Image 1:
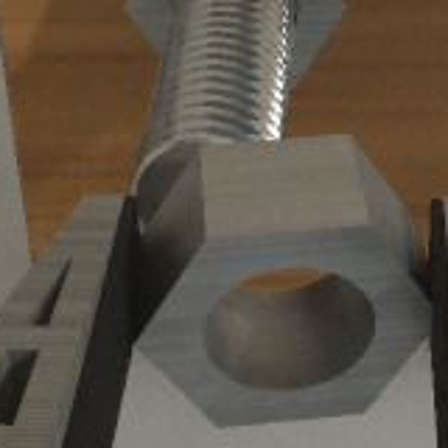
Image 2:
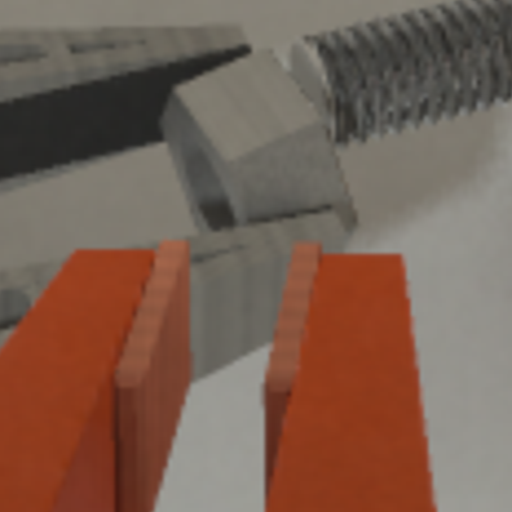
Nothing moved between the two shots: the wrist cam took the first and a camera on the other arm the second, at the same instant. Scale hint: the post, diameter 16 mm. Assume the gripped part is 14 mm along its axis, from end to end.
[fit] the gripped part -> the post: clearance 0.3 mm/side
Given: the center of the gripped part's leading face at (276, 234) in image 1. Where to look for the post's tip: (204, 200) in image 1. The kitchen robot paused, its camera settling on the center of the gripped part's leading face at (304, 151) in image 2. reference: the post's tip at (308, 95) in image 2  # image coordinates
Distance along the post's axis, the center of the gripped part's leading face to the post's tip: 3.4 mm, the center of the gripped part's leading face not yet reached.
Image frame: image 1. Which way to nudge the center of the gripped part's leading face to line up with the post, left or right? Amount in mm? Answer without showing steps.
left, 7.9 mm
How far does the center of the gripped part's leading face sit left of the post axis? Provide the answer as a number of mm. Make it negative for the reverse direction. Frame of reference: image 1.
-7.9
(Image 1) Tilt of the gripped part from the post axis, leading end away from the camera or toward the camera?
toward
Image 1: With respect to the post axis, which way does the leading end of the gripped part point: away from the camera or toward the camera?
toward
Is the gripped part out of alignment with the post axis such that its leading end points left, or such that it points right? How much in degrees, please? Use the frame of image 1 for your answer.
left, 9°
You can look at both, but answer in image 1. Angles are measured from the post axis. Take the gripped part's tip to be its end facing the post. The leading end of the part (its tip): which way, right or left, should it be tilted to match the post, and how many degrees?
Right, 9°
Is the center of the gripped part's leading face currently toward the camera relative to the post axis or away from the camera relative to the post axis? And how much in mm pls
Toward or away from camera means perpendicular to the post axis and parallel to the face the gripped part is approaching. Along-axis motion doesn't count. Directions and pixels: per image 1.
away, 0.8 mm
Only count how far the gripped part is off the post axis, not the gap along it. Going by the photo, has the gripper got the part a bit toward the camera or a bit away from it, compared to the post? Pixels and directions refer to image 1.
A bit away from the camera, 0.8 mm.
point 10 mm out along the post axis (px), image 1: (194, 260)
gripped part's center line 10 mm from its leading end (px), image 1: (286, 304)
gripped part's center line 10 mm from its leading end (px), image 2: (235, 183)
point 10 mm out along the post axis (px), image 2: (235, 114)
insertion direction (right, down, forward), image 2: [0.92, -0.19, 0.33]
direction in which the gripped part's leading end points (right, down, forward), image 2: [0.86, -0.35, 0.37]
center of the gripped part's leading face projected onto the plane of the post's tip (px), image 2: (328, 145)
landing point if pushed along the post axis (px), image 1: (278, 214)
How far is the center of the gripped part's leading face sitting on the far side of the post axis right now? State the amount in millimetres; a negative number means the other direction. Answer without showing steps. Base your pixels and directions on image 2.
-4.1
